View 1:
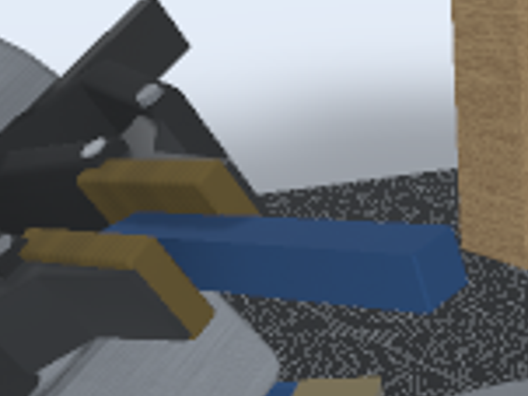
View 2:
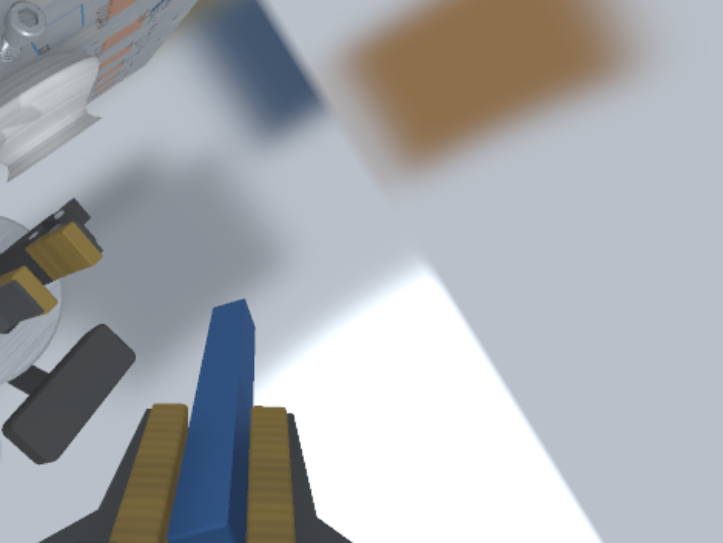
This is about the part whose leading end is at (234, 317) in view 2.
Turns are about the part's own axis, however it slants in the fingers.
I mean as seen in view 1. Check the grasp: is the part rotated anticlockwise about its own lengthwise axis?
no

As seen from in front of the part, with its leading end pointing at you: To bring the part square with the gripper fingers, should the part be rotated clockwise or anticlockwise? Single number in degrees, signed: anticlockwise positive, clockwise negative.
19

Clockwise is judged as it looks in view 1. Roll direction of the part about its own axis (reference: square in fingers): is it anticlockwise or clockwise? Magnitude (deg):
clockwise, 19°

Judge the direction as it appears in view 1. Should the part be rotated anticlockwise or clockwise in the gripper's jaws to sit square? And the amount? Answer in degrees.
anticlockwise, 19°
